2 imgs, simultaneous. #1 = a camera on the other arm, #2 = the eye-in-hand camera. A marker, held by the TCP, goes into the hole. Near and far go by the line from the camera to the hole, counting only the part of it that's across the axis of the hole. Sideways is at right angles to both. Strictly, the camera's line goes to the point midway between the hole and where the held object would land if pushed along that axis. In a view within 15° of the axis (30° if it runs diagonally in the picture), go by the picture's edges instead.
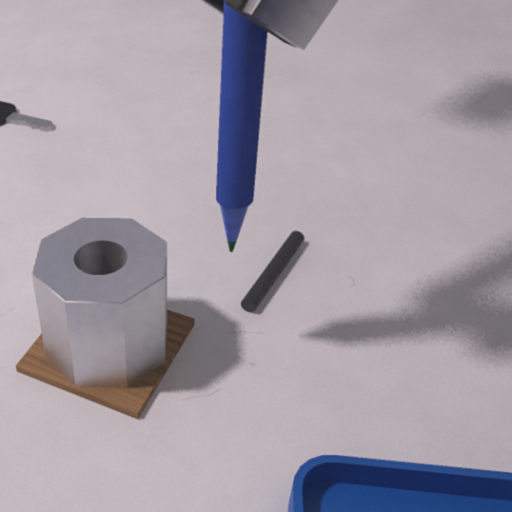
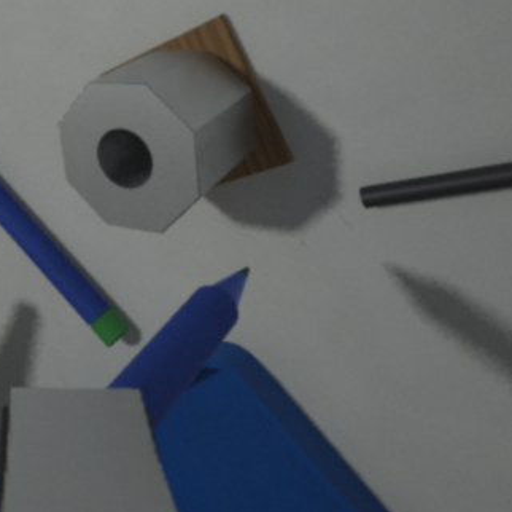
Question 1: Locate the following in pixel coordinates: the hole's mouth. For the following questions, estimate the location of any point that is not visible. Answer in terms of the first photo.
(100, 257)

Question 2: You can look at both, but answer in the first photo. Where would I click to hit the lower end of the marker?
(231, 251)

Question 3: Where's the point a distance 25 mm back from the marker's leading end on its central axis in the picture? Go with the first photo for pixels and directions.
(235, 185)

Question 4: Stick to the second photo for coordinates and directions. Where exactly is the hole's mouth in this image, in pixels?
(124, 158)

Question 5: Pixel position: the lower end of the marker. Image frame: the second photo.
(247, 268)

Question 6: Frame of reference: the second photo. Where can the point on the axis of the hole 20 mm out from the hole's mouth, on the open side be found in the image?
(84, 185)

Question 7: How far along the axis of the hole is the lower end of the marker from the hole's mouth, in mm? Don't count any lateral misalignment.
0 mm

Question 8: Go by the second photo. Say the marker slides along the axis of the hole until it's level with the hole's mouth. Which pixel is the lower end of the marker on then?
(247, 268)

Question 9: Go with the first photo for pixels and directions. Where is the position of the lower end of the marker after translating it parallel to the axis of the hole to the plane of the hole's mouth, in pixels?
(231, 251)

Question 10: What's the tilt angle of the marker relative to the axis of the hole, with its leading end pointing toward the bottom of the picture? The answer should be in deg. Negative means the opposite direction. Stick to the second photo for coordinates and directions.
1

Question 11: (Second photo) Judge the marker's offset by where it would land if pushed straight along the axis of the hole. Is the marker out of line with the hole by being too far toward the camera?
Yes

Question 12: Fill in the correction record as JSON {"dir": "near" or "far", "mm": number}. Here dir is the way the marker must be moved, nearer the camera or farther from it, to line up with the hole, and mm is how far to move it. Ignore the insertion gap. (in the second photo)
{"dir": "far", "mm": 5}

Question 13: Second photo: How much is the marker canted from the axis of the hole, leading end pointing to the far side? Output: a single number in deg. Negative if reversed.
1
